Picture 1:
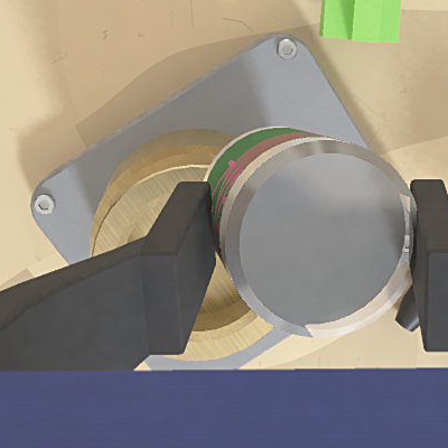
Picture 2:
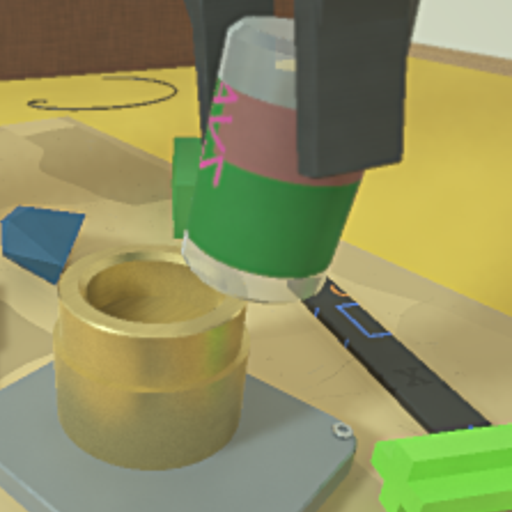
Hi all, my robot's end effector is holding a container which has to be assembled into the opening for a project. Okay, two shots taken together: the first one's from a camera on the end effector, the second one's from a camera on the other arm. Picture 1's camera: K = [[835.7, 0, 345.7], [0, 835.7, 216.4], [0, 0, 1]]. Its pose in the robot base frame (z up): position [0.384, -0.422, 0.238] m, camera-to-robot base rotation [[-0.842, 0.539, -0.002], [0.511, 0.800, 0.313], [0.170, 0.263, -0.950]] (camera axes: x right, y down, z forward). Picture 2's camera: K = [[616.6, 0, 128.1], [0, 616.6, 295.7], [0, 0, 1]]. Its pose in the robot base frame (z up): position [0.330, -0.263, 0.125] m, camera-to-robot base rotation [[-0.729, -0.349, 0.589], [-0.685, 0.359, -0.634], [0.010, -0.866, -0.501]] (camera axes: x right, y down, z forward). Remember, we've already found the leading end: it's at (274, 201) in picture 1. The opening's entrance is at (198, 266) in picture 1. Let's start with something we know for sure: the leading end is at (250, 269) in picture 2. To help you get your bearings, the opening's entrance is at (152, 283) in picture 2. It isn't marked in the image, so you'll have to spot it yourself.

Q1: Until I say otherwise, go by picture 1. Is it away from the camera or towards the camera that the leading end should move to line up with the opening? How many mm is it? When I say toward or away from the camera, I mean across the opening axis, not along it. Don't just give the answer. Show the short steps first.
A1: Picture 1: leading end at (274, 201), opening at (198, 266)
Picture 2: leading end at (250, 269), opening at (152, 283)
Let g be the gap along the axis, d the offset away from picture 1's camera, and s the offset to the right in picture 1
s ≈ 19.3 mm
In picture 1 it looks -14.1 mm out along the axis: 0.32 g + 0.94 d - 0.14 s = -14.1
In picture 2 it looks 4.2 mm out along the axis: 0.88 g - 0.2 d - 0.44 s = 4.2
Solving: g = 10.8 mm, d = -15.8 mm
=> 15.8 mm away
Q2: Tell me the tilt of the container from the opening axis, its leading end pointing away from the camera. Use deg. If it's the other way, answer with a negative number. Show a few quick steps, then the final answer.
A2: Leading end at (274, 201)
50 mm back along its center line: (326, 241)
If it were straight, that would be at (301, 276)
The difference has a component of 29.5 px towards the camera
At about 5.79 px/mm, that's 29.5 / 5.79 = 5.1 mm
Its rear end leans asin(5.1 / 50) = 6° that way, so its leading end points away from the camera
=> 6
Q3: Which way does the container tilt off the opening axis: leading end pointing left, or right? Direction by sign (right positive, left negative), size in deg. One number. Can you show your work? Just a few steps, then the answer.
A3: Leading end at (274, 201)
50 mm back along its center line: (326, 241)
If it were straight, that would be at (301, 276)
The difference has a component of 29.3 px right
At about 6.1 px/mm, that's 29.3 / 6.1 = 4.8 mm
Its rear end leans asin(4.8 / 50) = 6° that way, so its leading end points left
=> -6
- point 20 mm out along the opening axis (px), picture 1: (198, 296)
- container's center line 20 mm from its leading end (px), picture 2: (273, 189)
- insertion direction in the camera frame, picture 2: [-0.01, 0.87, 0.50]
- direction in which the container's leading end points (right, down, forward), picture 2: [-0.14, 0.83, 0.54]
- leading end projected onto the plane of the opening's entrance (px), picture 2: (245, 308)
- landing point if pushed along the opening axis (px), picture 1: (270, 189)
